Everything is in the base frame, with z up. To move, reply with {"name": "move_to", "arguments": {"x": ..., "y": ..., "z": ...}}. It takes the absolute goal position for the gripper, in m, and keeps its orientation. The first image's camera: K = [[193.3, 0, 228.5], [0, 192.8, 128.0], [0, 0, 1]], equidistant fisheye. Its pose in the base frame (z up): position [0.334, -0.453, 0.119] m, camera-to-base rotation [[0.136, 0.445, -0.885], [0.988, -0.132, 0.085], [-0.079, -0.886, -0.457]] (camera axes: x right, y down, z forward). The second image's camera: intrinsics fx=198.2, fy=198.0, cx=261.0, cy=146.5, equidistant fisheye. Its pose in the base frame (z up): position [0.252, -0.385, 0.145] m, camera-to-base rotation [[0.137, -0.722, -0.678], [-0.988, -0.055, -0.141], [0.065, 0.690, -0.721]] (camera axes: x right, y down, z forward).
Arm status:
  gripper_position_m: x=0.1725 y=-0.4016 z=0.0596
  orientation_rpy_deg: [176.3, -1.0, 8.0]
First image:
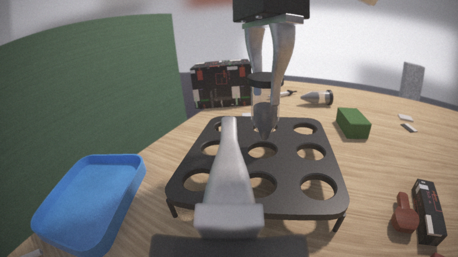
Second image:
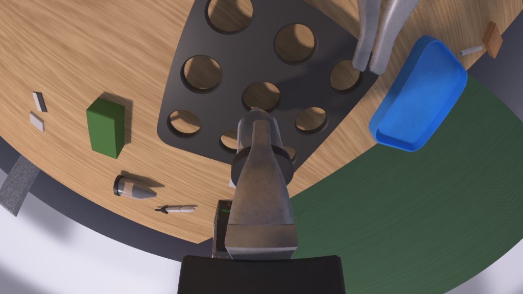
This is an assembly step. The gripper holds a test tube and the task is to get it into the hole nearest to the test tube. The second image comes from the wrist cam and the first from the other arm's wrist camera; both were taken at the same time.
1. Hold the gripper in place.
{"name": "move_to", "arguments": {"x": 0.1725, "y": -0.4016, "z": 0.0596}}
